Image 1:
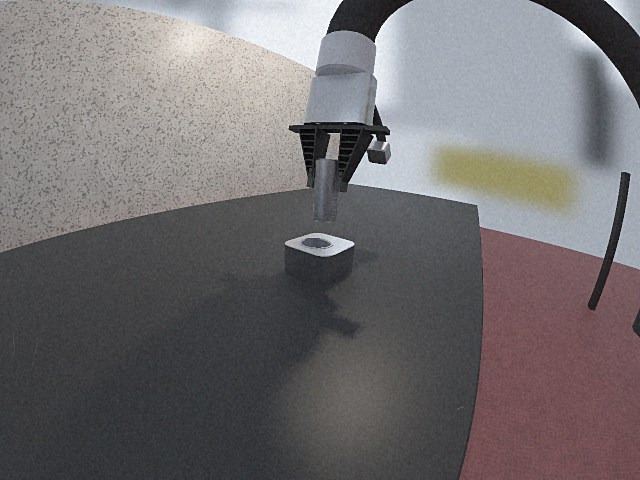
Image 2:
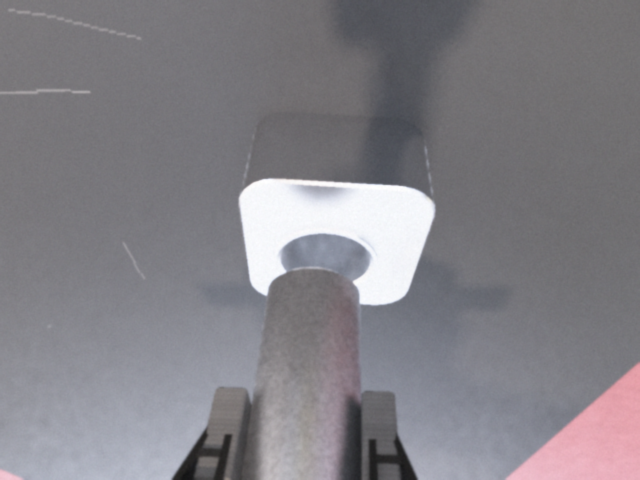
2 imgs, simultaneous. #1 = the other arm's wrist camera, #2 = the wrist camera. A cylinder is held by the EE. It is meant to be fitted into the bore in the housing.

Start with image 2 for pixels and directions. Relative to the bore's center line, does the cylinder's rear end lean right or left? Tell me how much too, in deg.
0°
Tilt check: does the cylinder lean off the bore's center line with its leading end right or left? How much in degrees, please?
0°
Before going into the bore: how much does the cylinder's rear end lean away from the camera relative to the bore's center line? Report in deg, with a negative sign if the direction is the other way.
0
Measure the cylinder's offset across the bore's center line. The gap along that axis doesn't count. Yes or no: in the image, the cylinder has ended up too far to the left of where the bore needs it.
Yes
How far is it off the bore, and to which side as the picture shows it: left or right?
3.0 mm to the left
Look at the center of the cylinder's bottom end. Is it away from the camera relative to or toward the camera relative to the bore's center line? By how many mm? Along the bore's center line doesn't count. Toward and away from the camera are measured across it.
17.2 mm toward
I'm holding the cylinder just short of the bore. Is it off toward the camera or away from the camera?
It's off toward the camera.
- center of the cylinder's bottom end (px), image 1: [324, 220]
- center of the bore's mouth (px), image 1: [316, 242]
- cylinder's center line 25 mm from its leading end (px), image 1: [325, 197]
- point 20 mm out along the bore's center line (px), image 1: [317, 224]
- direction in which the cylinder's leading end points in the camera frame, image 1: [-0.06, 0.95, 0.30]
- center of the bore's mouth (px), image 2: [325, 264]
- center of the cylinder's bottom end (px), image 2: [314, 289]
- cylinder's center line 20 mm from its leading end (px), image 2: [309, 353]
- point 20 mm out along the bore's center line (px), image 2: [322, 314]
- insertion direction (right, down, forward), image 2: [0.05, -0.78, 0.63]
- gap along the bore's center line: 21.8 mm
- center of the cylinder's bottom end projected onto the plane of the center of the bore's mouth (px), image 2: [317, 232]
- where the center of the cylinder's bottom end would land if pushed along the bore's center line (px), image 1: [323, 238]
